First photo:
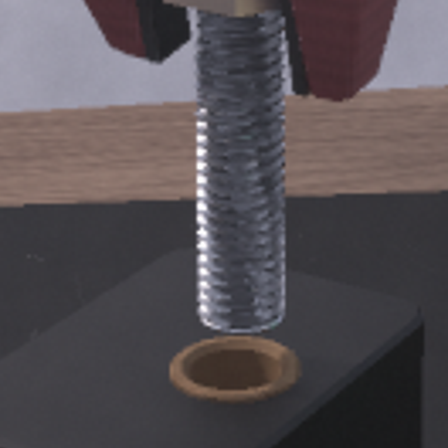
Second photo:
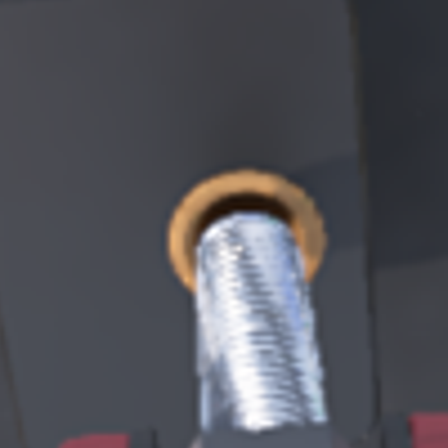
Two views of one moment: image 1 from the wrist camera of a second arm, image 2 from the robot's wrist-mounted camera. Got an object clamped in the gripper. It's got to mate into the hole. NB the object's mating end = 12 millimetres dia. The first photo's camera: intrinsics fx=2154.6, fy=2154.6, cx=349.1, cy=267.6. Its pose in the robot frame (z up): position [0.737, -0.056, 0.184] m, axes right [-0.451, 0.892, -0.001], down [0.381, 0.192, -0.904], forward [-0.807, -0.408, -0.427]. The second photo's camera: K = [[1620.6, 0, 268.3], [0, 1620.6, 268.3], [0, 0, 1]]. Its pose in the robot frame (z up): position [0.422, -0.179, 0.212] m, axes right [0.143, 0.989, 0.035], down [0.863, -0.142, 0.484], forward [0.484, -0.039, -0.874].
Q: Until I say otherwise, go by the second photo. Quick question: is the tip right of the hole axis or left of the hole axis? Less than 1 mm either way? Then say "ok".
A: ok
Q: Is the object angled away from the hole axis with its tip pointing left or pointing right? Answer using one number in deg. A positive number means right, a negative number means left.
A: -1
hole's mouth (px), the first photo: (235, 364)
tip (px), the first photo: (241, 317)
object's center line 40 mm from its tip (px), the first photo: (240, 40)
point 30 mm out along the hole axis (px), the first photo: (229, 162)
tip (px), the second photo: (248, 258)
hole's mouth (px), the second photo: (247, 244)
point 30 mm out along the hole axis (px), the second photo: (254, 385)
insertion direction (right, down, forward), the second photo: [-0.04, -0.48, 0.87]
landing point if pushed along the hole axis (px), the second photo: (247, 231)
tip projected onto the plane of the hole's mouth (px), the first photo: (243, 359)
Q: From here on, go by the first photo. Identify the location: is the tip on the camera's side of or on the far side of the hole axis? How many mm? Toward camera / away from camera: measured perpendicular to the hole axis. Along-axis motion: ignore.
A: far side, 1 mm
